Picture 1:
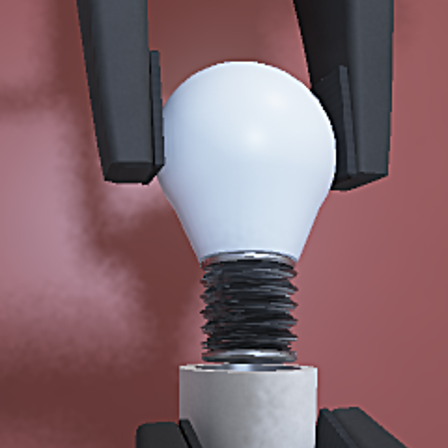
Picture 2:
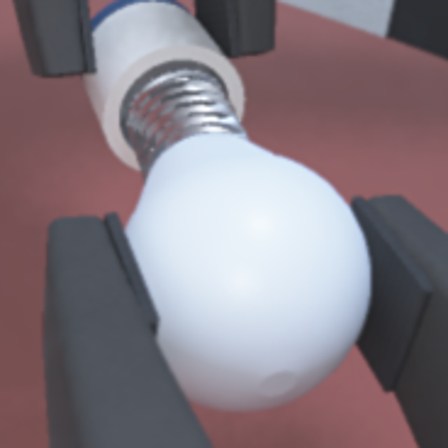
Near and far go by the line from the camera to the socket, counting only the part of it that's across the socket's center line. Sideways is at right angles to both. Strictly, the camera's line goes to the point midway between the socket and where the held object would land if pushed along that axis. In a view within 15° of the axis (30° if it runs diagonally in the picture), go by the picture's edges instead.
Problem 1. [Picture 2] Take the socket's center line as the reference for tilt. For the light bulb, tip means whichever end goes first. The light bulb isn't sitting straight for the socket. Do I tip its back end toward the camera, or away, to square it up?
Toward

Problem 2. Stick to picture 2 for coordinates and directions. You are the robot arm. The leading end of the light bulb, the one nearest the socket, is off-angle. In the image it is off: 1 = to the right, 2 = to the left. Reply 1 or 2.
1

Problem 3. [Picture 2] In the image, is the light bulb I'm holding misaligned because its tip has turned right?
Yes
